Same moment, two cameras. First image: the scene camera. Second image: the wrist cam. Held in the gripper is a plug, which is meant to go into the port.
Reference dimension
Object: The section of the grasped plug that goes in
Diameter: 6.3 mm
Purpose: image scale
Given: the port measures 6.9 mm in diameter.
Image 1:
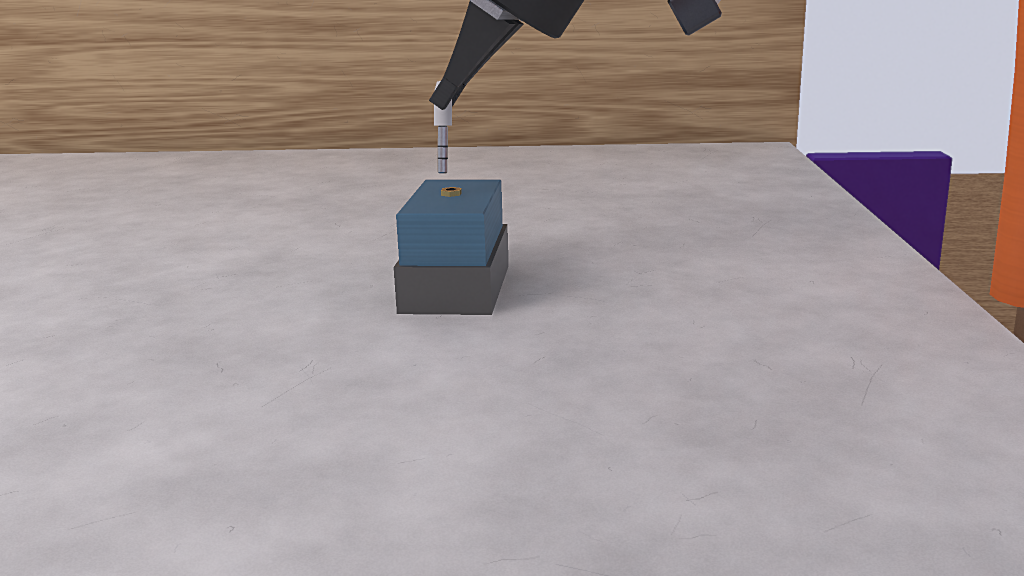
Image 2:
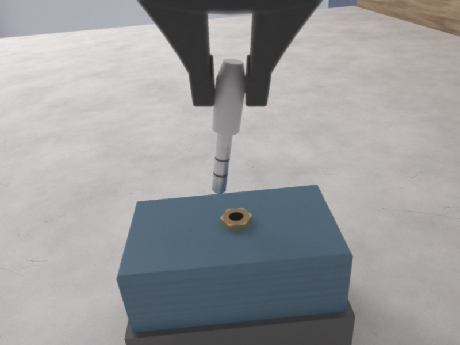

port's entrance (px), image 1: (451, 189)
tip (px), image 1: (442, 173)
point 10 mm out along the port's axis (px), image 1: (450, 174)
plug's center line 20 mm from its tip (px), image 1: (442, 141)
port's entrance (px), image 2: (236, 216)
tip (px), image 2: (218, 191)
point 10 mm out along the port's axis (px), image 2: (234, 198)
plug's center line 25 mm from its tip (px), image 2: (224, 140)
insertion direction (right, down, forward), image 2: [0.07, 0.86, 0.50]
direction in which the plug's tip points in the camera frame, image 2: [-0.11, 0.85, 0.51]
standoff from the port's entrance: 12.0 mm
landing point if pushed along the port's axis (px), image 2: (220, 212)
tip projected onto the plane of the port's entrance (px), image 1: (443, 191)
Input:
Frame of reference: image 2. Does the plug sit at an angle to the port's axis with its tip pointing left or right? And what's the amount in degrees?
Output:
10° left
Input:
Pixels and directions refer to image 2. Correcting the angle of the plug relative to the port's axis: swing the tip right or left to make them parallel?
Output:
right
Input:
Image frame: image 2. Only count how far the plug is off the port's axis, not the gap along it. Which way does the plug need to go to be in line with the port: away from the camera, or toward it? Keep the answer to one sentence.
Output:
It needs to go toward the camera.
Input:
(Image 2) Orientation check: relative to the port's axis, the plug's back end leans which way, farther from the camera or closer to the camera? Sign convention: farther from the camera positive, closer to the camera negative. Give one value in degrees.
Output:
-1
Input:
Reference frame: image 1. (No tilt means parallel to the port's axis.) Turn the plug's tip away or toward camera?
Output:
away
